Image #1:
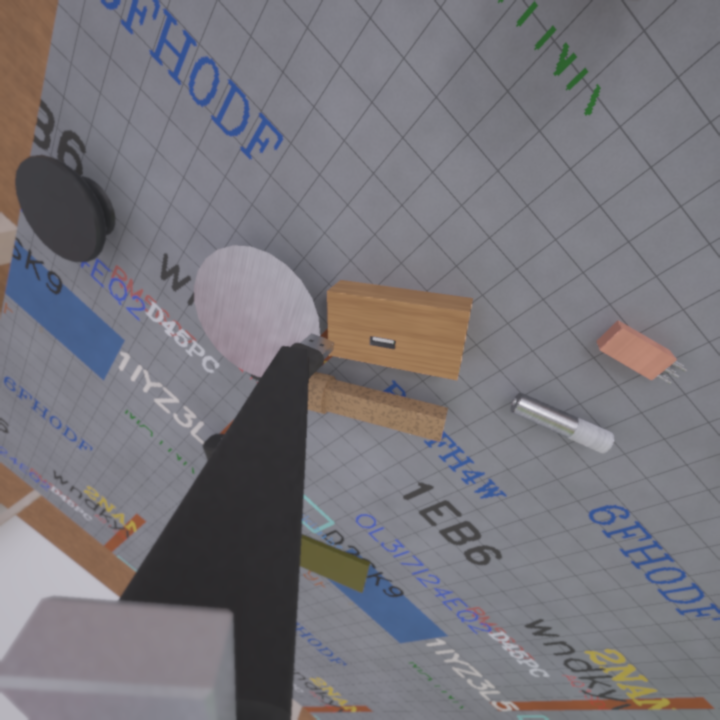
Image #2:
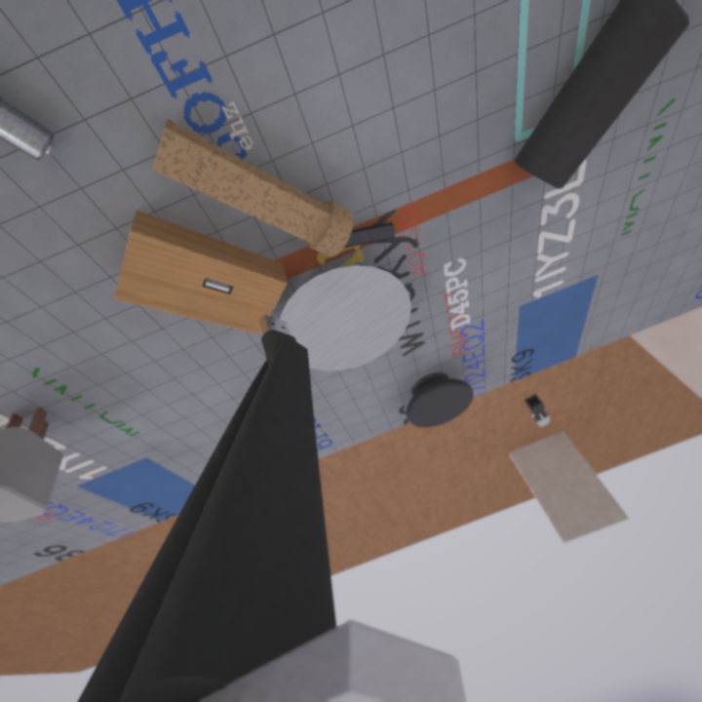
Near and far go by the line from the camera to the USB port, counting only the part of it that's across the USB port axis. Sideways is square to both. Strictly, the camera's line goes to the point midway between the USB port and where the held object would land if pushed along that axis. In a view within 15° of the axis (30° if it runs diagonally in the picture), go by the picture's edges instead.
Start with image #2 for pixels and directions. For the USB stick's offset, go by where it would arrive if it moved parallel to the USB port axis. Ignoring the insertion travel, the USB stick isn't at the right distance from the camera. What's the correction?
Bring it closer to the camera.

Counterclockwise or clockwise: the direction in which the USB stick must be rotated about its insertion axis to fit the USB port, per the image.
counterclockwise

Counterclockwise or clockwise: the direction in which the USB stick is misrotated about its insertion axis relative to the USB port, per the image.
clockwise

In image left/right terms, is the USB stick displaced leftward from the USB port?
No

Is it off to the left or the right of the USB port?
right

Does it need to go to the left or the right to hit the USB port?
left

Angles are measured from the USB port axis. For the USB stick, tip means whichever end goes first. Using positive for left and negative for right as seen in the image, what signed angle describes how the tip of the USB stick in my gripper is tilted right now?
6°
